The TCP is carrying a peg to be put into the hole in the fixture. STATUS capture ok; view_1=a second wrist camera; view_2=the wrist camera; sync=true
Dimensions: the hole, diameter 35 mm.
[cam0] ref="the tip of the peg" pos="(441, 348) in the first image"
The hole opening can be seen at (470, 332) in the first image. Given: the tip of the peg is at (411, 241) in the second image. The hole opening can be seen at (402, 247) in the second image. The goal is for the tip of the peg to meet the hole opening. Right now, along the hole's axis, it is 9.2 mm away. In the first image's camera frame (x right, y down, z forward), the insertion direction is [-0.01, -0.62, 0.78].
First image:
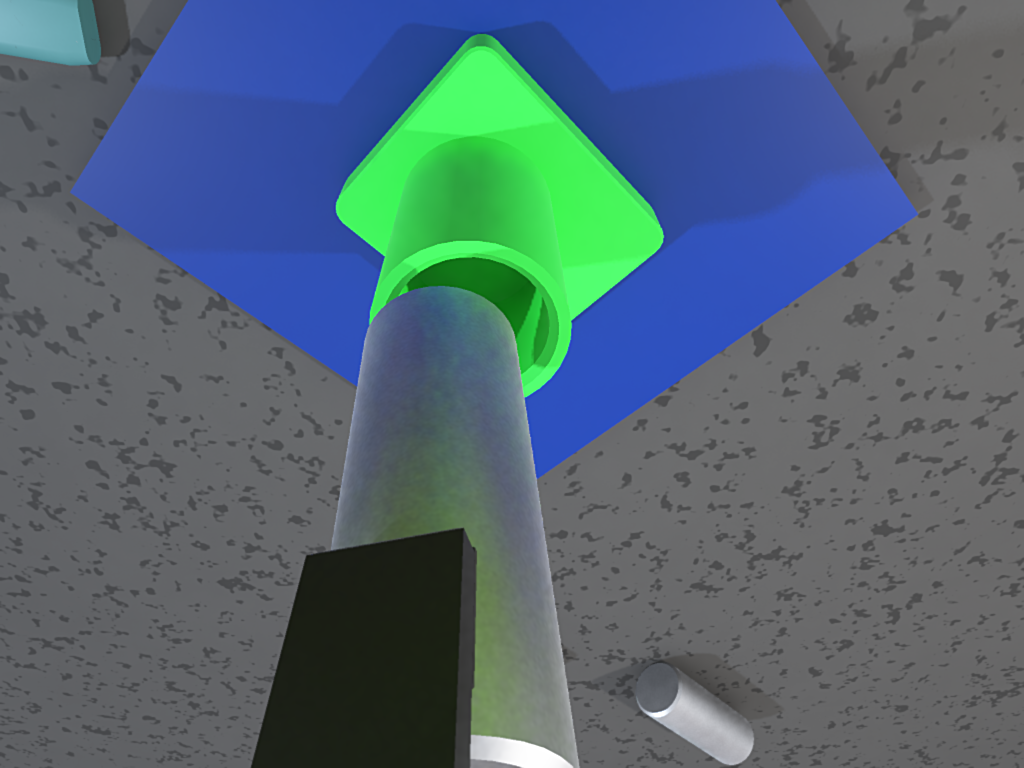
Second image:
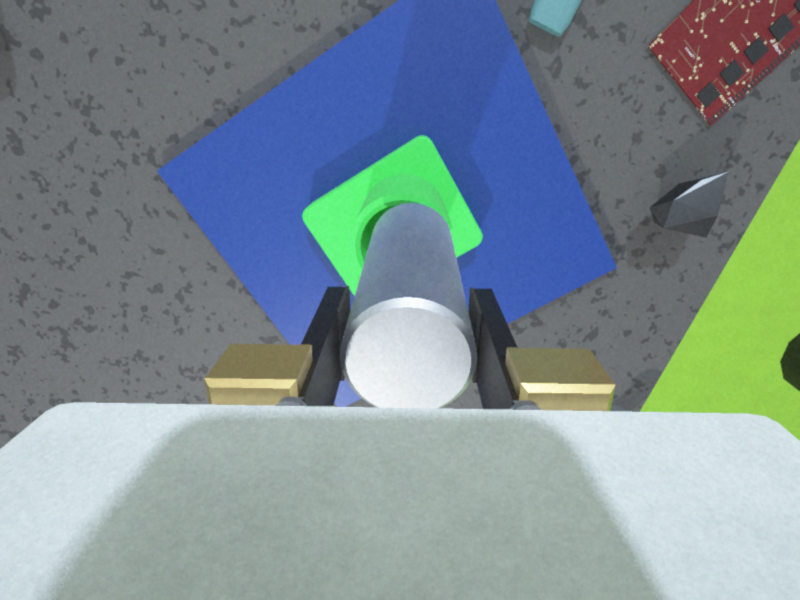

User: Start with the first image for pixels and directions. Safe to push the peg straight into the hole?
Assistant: Not yet. Tilt the peg's tail end 3° left, pivoting on its tip. Shift the peg 6 mm right and 2 mm farther from the camera. Then push it straight in.
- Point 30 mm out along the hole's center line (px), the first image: (466, 423)
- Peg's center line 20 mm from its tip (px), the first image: (440, 410)
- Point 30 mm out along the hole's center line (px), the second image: (401, 270)
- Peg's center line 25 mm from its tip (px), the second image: (411, 264)
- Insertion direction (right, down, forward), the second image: [0.02, -0.38, 0.93]
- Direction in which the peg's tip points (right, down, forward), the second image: [0.03, -0.43, 0.90]
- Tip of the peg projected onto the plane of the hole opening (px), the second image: (411, 235)
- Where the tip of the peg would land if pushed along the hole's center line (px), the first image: (443, 323)
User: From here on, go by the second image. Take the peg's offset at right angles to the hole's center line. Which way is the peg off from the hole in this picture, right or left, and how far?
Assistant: Right, 4 mm
